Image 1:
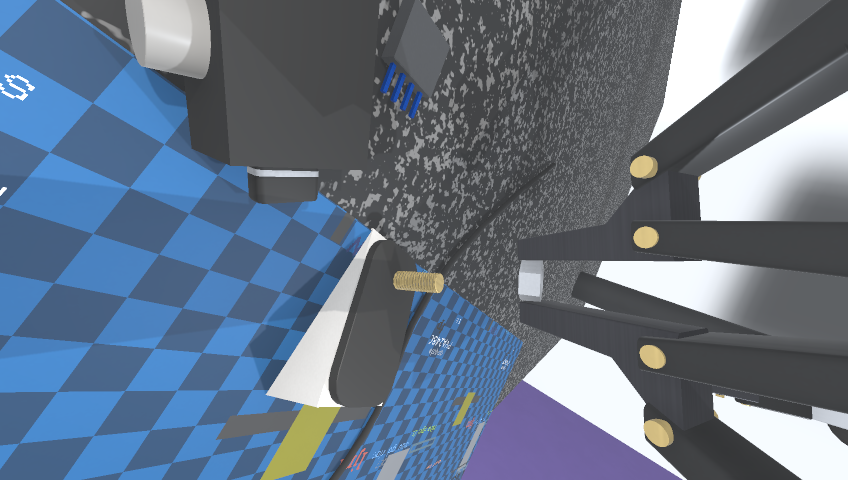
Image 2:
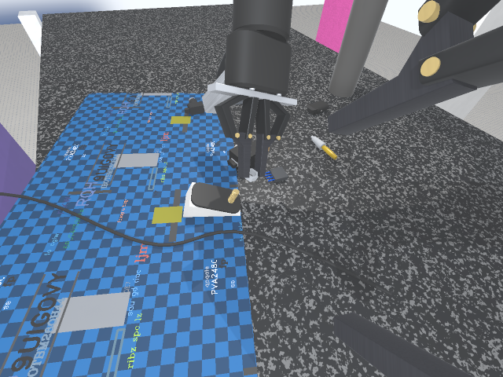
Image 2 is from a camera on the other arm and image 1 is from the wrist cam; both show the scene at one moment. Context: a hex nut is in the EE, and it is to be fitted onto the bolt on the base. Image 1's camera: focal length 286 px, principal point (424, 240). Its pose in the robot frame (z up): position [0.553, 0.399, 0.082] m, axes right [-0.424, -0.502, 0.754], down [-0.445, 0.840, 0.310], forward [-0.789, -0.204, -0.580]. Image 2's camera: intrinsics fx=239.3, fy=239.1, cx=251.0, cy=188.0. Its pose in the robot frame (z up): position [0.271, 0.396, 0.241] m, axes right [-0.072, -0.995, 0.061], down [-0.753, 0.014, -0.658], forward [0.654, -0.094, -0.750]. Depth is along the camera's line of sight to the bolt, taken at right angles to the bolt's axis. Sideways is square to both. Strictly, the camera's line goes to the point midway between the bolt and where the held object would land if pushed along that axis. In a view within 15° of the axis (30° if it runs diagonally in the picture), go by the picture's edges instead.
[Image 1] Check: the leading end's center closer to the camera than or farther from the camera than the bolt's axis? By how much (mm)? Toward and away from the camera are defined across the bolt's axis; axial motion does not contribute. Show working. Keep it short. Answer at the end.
Image 1: leading end at (521, 279), bolt at (440, 283)
Image 2: leading end at (249, 177), bolt at (236, 191)
Let g be the gap along the axis, d the offset away from image 1's camera, and s the offset downward in image 1
s ≈ -3.4 mm
In image 1 it looks 28.5 mm out along the axis: 0.91 g + 0.42 d + 0.01 s = 28.5
In image 2 it looks 20.8 mm out along the axis: 0.71 g - 0.52 d - 0.47 s = 20.8
Solving: g = 29.7 mm, d = 3.6 mm
Answer: farther, 3.6 mm
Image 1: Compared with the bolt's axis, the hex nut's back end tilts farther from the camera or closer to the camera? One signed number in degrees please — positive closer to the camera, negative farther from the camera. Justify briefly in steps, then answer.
If it were straight, the hex nut would be seen about 81° from end-on
It's seen about 83° from end-on
Its back end leans 83 - 81 = 2° farther from the camera, so its leading end points closer to the camera
Answer: -2
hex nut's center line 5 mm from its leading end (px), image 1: (536, 281)
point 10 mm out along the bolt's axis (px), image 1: (464, 285)
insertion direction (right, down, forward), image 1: [-0.88, 0.00, 0.47]
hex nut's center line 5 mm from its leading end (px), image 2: (251, 174)
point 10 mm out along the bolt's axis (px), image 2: (239, 185)
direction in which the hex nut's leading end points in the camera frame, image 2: [-0.38, 0.59, 0.71]
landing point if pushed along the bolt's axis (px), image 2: (239, 193)
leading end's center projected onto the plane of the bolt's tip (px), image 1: (444, 274)
